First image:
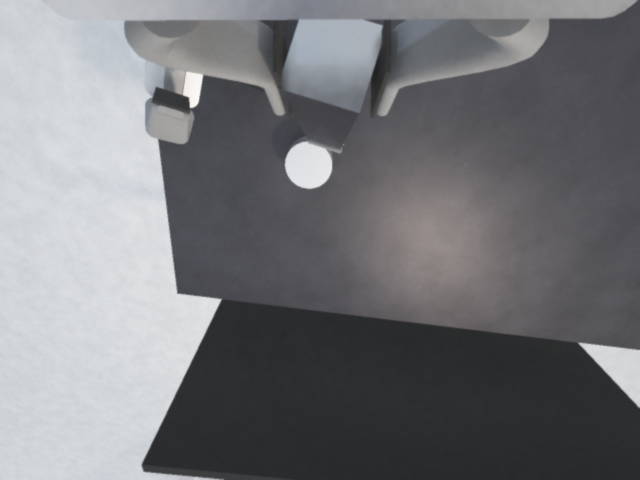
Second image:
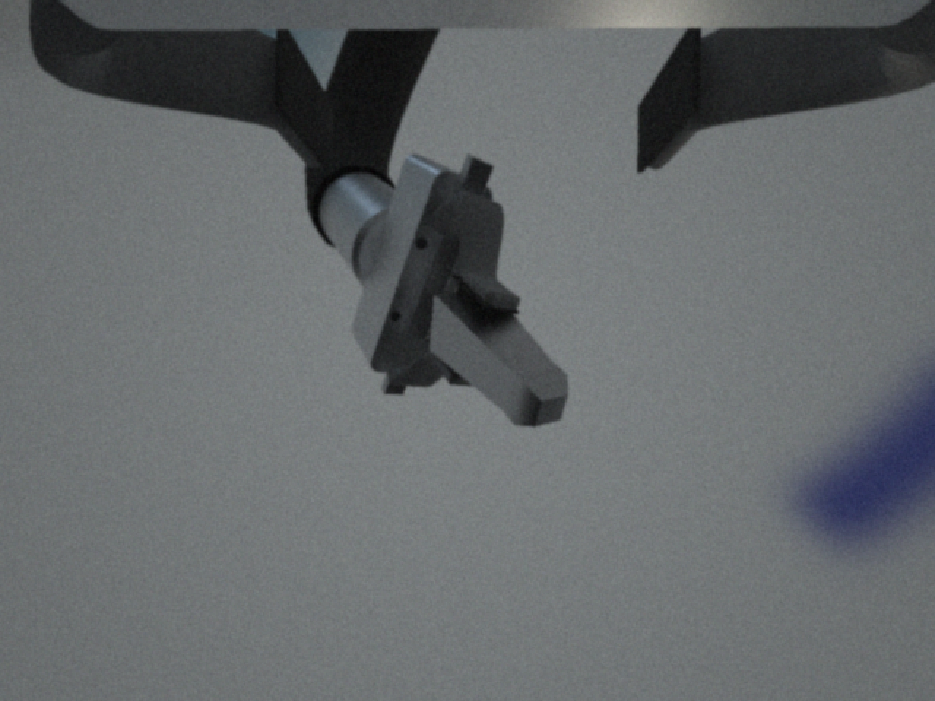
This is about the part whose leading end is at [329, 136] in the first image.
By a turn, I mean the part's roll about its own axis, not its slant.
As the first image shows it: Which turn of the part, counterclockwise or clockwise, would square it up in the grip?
Counterclockwise

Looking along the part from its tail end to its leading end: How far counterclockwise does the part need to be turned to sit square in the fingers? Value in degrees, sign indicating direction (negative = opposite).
17

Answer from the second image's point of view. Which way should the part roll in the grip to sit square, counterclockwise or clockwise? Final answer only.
Clockwise

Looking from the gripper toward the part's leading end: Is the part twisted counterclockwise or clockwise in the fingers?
Clockwise
